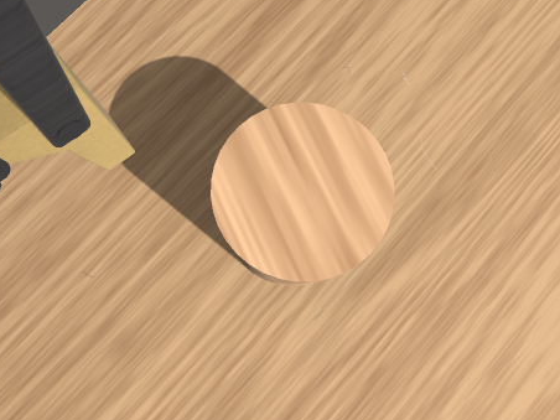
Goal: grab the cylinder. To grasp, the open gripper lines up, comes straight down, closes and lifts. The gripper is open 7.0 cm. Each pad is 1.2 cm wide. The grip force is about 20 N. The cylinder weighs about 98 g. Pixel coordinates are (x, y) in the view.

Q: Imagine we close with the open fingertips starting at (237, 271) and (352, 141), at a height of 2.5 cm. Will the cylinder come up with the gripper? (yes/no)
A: yes
